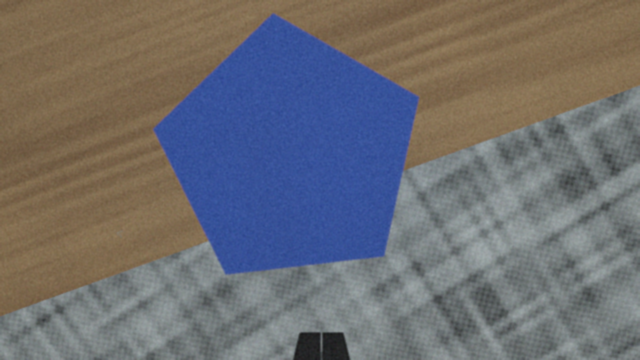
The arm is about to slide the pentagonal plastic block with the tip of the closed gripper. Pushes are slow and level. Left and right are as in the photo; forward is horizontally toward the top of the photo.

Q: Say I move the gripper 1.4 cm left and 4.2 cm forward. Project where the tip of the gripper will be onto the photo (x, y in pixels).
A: [277, 216]

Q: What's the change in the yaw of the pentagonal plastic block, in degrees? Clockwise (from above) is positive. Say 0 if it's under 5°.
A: 7
